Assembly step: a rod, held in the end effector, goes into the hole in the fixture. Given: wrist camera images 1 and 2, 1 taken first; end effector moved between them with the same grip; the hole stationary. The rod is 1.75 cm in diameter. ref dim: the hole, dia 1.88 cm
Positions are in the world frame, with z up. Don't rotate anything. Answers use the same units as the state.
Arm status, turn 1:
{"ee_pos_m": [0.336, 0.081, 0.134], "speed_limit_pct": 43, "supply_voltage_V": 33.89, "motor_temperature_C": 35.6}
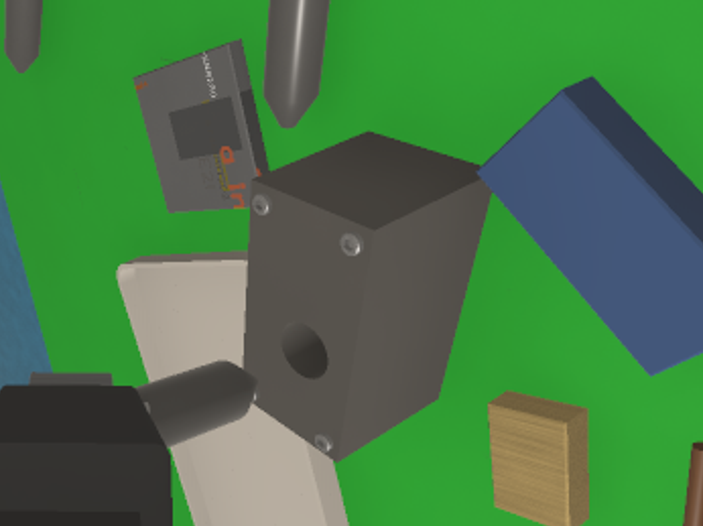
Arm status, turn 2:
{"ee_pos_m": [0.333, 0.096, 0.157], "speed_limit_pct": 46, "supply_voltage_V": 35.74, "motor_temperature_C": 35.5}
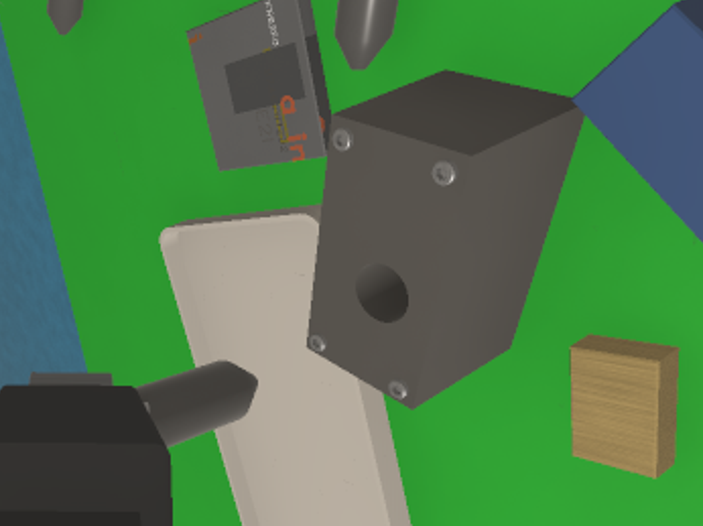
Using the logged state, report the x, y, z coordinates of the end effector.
[0.333, 0.096, 0.157]

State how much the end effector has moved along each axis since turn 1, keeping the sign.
[-0.003, 0.015, 0.023]

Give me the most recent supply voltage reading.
35.74 V

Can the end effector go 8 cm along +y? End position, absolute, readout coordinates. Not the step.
[0.333, 0.176, 0.157]
